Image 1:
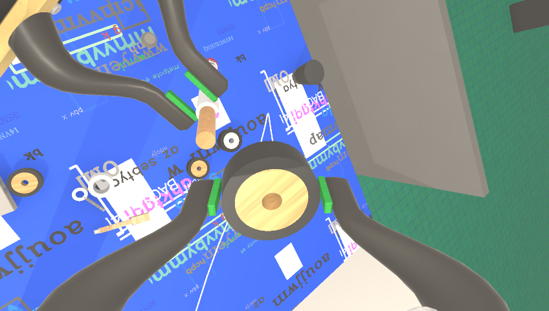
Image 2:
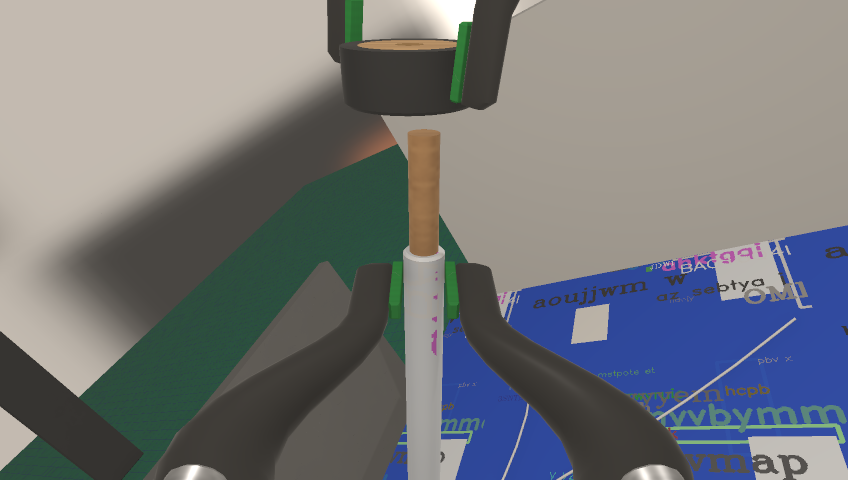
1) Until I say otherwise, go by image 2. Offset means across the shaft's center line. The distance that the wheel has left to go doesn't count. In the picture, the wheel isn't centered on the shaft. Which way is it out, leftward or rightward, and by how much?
Leftward, 2.8 mm
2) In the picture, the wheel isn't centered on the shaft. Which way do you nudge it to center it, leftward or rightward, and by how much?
Rightward, 2.8 mm
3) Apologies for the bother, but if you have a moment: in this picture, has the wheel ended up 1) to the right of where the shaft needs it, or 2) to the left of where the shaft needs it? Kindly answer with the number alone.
2
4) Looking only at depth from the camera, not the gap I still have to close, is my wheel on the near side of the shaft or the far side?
It's on the far side.
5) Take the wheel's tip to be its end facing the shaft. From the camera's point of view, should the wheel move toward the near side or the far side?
Toward the near side.
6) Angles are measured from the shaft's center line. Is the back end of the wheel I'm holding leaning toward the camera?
Yes.
